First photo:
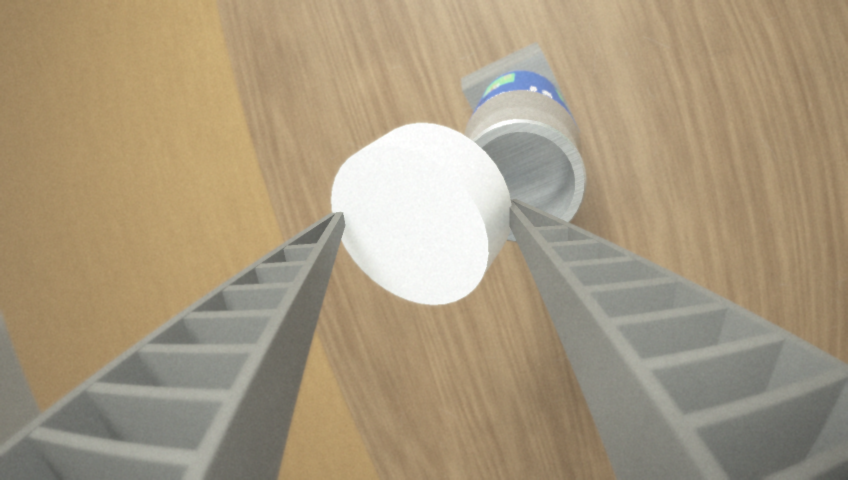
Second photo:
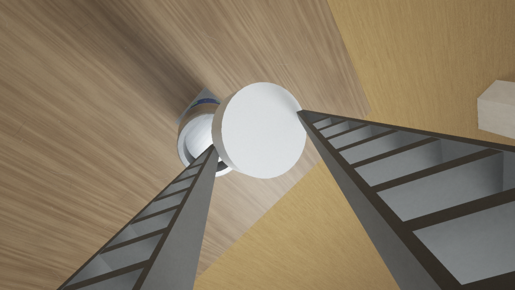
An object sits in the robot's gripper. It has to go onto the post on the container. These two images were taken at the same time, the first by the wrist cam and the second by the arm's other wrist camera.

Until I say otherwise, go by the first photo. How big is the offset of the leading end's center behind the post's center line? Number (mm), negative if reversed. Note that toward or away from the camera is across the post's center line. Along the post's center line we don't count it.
7
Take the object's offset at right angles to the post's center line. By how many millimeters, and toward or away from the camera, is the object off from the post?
7 mm away from the camera.
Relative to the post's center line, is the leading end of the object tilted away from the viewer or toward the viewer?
Toward
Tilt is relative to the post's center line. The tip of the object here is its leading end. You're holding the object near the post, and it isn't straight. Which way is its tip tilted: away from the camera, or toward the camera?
toward
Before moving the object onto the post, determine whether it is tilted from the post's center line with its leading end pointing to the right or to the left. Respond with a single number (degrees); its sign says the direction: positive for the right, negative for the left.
15.1
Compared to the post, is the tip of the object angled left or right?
Right.
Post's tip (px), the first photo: (521, 184)
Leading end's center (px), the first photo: (434, 201)
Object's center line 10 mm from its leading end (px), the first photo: (417, 218)
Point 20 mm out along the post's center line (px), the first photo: (520, 212)
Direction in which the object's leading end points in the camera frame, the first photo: [0.47, -0.50, 0.73]
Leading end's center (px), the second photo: (252, 131)
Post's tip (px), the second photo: (211, 146)
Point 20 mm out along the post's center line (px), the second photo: (213, 156)
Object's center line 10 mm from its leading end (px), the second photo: (261, 131)
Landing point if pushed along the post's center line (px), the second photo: (248, 128)
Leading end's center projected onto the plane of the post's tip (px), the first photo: (441, 186)
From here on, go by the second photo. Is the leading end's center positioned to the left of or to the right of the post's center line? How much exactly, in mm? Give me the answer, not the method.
21 mm right
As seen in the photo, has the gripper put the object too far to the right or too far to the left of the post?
It has put it too far to the right.
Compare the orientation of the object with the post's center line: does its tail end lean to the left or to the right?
Right
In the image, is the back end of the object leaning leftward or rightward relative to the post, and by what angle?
Rightward, 13.8°
